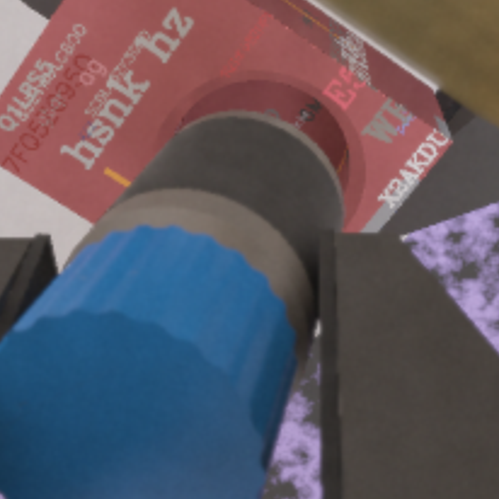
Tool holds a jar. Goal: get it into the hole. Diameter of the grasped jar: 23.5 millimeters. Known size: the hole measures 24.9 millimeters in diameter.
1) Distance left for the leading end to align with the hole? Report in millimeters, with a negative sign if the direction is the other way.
-0.5
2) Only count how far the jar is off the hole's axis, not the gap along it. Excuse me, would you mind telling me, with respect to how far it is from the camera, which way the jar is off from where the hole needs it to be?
Too near the camera
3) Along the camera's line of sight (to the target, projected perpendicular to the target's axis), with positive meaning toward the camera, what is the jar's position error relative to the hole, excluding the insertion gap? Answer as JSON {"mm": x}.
{"mm": 2.3}
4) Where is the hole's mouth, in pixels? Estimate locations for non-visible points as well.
(258,172)
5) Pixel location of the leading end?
(249,197)
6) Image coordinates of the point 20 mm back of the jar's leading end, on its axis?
(198,292)
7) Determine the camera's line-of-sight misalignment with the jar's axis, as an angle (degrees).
30
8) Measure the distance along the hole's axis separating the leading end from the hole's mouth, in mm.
11.4
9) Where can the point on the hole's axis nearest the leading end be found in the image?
(251,215)
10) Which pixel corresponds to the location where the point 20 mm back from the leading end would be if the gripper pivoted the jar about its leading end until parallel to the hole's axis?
(232,298)
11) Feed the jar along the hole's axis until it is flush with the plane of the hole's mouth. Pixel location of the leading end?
(257,155)
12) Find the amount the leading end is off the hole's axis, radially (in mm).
2.4
